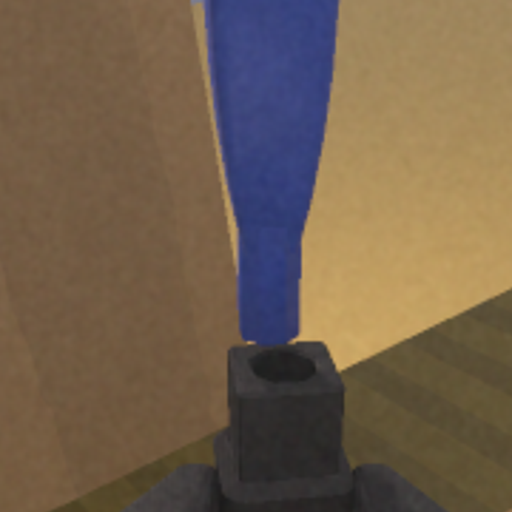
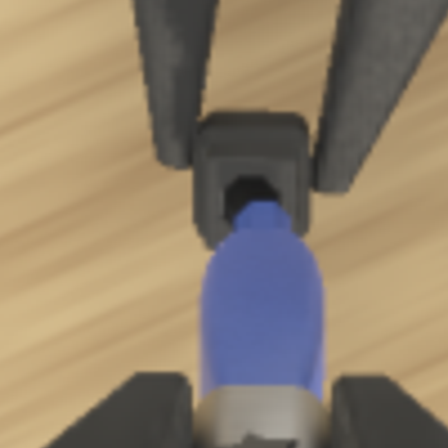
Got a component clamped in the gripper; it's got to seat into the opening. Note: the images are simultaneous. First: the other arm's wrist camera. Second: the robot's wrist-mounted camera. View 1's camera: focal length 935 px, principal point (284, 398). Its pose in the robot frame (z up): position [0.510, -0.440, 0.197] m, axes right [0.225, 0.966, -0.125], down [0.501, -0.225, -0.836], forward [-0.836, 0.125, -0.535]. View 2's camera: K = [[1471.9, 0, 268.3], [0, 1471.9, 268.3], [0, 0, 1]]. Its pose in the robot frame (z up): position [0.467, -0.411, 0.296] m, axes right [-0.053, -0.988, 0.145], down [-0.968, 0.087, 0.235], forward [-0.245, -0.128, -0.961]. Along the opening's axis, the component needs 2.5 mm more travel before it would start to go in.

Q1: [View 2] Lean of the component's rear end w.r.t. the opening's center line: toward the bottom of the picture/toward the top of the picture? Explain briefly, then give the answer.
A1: Tip at (263, 226)
50 mm back along its center line: (261, 426)
If it were straight, that would be at (261, 393)
The difference has a component of 32.6 px toward the bottom of the picture
At about 14.39 px/mm, that's 32.6 / 14.39 = 2.3 mm
Its rear end leans asin(2.3 / 50) = 3° that way, so its tip points toward the top of the picture
So: Down

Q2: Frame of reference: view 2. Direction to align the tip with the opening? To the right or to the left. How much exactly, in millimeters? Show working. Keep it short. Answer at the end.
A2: Tip at (263, 226), opening at (251, 205)
Gap along the axis ≈ 2.5 mm
Pushed straight in, it lands at (263, 221)
Its miss has a component of 11.8 px to the right
Scale that way ≈ 10.01 px/mm
Offset = 11.8 / 10.01 = 1.2 mm
So: 1.2 mm left
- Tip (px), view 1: (268, 333)
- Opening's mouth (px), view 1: (284, 365)
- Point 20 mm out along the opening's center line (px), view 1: (288, 146)
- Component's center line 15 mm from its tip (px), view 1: (269, 168)
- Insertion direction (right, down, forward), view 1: [-0.02, 0.86, 0.51]
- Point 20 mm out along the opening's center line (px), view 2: (249, 252)
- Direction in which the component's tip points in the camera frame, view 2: [0.00, -0.29, 0.96]
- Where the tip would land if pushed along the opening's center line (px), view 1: (268, 357)
